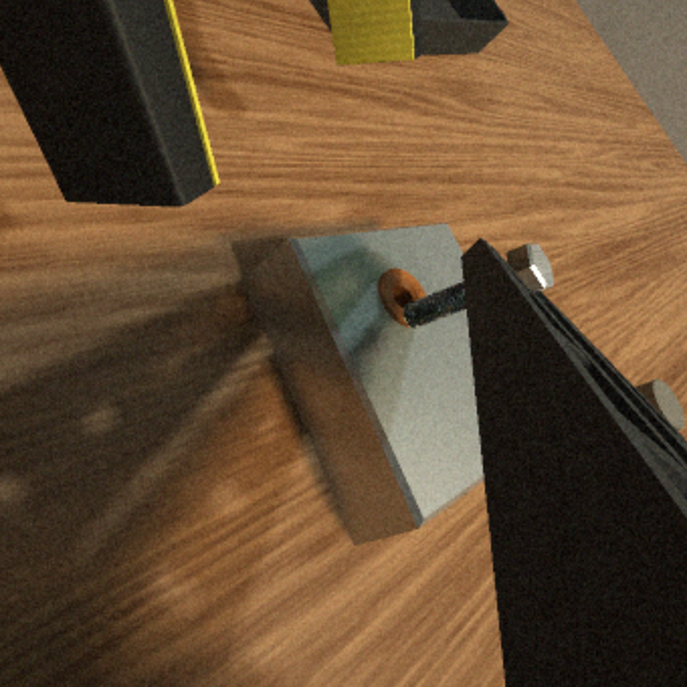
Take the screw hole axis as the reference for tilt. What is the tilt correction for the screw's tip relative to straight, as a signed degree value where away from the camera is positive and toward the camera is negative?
+5.7°

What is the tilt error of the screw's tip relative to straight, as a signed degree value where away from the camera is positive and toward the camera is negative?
-5.7°

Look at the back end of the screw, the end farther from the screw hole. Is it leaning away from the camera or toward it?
Away

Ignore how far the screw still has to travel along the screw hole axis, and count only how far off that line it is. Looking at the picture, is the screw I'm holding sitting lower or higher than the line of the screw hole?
lower

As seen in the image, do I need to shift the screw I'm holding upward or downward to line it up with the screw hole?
upward

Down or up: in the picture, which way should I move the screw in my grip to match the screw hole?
up

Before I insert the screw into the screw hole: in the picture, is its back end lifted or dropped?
Dropped

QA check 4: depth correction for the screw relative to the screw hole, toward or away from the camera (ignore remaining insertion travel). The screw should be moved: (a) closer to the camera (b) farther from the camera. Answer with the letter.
b

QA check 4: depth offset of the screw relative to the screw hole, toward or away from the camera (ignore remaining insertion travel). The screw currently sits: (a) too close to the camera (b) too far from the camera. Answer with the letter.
a
